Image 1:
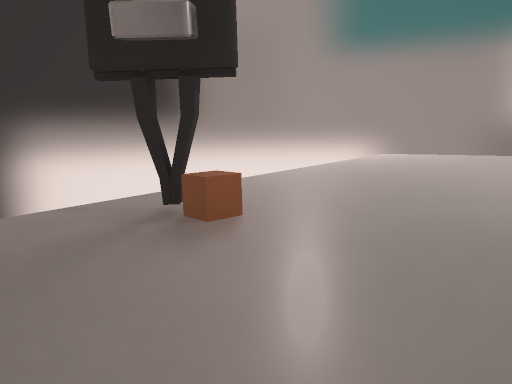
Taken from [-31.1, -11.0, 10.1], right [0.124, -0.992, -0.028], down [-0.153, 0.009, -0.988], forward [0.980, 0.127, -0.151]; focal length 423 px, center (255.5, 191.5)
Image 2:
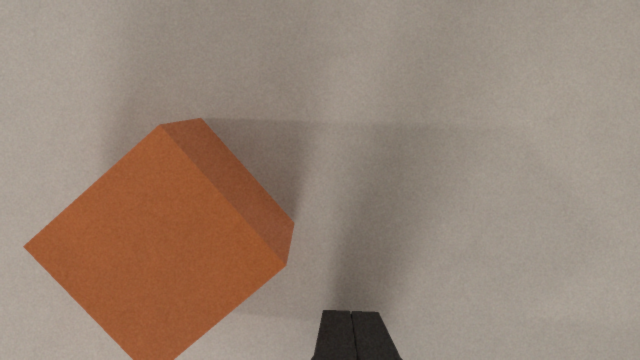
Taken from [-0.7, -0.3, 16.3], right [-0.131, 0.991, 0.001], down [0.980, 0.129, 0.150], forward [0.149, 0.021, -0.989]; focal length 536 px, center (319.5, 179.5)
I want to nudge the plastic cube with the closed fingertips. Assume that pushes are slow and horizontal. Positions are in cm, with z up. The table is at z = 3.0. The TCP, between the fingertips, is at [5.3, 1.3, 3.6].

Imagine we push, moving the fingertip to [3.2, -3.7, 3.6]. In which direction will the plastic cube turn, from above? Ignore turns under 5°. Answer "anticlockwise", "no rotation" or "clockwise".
clockwise
